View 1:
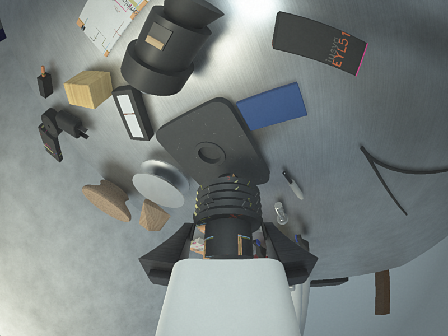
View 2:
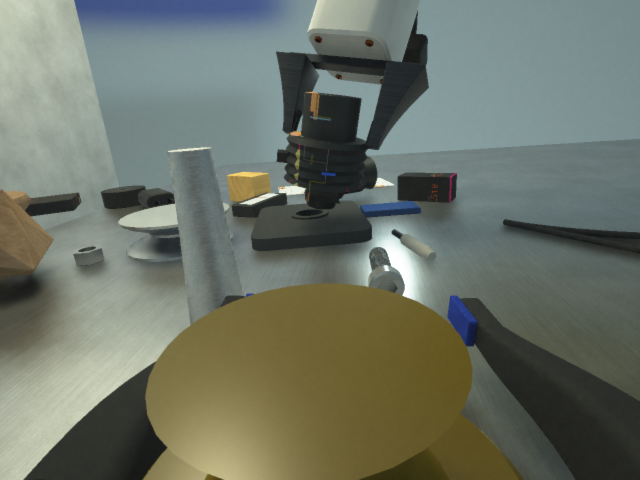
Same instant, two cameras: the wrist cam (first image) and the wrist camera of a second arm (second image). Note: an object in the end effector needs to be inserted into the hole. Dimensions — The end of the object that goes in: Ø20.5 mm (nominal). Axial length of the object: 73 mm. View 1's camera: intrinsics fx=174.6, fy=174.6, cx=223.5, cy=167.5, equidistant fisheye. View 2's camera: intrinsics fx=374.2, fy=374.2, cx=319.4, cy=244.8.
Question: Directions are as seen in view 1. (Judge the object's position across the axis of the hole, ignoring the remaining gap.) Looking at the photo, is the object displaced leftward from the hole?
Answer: No

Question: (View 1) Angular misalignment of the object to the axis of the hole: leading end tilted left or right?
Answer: Left

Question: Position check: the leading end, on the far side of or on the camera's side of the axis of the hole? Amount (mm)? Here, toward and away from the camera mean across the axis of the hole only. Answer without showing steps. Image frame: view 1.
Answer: Far side, 13 mm

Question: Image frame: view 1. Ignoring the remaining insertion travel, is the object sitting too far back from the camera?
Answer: Yes.

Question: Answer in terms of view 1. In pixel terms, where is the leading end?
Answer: (228,179)

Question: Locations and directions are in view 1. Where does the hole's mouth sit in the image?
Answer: (209,155)

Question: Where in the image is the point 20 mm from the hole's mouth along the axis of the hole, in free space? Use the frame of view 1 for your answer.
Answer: (203,172)

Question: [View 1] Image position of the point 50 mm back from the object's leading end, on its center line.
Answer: (228,231)

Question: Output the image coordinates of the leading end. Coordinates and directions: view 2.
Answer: (320,205)

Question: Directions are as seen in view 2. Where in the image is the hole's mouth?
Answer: (309,212)

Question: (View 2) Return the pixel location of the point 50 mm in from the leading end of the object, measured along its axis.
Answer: (328,132)

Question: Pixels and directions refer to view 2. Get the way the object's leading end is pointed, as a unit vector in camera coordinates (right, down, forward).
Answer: [-0.11, 0.91, 0.40]

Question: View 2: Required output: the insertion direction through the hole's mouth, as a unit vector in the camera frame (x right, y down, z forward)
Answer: [0.07, 0.95, 0.32]

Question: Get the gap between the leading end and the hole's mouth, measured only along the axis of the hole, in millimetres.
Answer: 11 mm

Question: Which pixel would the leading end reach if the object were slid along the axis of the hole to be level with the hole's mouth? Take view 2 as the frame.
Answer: (321,219)

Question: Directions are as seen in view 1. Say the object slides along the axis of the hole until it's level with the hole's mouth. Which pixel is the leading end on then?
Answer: (230,171)

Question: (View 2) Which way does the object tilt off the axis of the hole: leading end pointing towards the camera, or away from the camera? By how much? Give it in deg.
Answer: Away, 6 degrees

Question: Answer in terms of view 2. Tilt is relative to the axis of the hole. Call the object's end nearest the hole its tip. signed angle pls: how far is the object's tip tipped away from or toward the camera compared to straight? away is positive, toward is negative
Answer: +6°
